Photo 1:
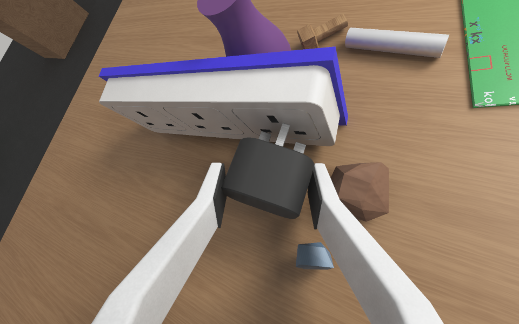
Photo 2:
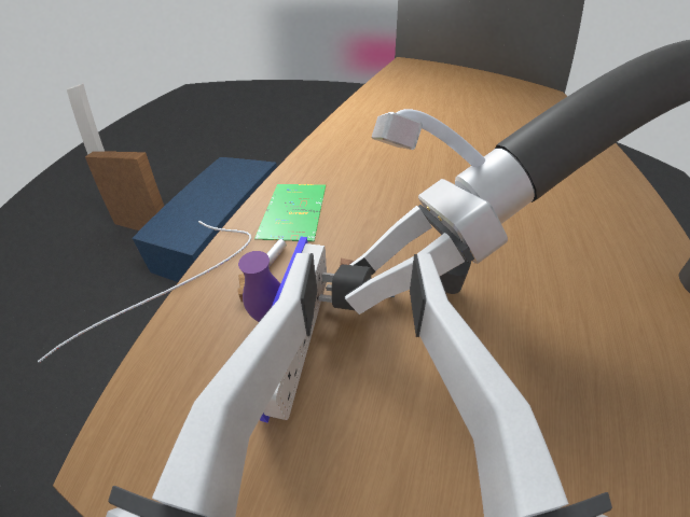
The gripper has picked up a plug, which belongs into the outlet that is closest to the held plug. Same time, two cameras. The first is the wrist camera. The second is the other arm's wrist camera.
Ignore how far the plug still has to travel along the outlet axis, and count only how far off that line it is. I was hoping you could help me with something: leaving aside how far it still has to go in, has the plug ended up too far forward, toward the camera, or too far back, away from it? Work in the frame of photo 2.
back
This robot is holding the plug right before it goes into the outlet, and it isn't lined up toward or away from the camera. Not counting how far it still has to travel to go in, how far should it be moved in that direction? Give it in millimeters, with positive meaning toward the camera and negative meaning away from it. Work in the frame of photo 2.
+5.9 mm
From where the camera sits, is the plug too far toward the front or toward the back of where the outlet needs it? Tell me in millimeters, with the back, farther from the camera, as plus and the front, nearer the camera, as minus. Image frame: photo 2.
+5.9 mm
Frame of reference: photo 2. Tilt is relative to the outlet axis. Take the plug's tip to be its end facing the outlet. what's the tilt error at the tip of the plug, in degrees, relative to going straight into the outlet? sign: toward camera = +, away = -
-7°
